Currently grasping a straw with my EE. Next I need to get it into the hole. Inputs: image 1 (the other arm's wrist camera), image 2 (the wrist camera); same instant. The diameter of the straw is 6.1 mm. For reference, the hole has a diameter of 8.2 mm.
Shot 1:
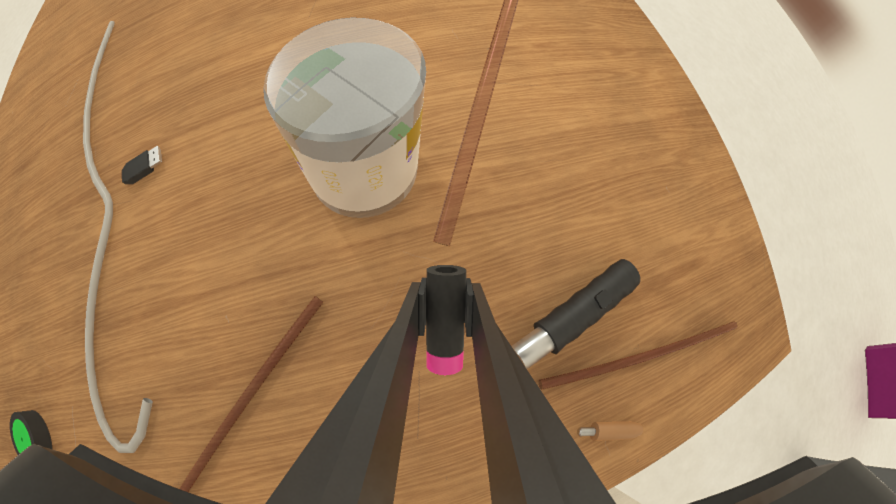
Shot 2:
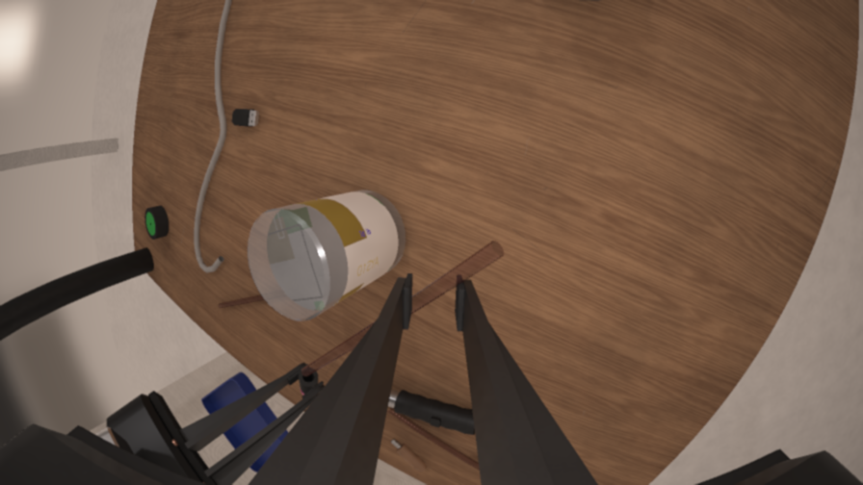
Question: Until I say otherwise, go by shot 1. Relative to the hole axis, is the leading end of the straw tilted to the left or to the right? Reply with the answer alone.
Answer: left
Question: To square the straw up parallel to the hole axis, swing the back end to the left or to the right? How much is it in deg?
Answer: left, 15°
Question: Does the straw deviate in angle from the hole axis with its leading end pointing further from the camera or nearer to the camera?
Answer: nearer
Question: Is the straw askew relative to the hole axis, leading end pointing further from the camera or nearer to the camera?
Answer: nearer
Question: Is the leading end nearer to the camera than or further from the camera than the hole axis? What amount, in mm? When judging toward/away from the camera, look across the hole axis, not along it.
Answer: nearer, 1 mm
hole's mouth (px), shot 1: [446, 269]
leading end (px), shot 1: [441, 243]
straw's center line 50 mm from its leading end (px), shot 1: [478, 114]
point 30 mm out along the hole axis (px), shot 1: [448, 183]
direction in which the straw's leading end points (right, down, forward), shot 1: [-0.27, 0.96, -0.06]
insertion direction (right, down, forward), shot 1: [-0.02, 0.98, 0.22]
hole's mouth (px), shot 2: [308, 376]
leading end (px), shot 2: [305, 371]
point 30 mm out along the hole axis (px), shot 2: [307, 364]
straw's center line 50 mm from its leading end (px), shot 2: [336, 352]
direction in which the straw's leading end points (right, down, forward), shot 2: [-0.62, 0.50, 0.60]
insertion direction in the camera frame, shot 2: [-0.29, 0.58, 0.76]
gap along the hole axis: 9 mm
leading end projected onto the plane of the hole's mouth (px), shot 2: [305, 375]
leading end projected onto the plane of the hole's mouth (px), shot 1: [441, 270]
